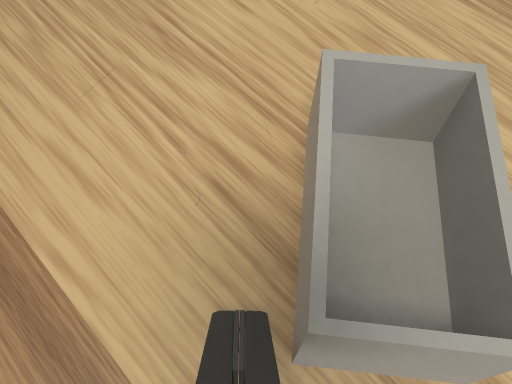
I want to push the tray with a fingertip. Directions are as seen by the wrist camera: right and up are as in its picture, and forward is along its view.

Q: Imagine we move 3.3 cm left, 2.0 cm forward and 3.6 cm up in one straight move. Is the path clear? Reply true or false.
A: true
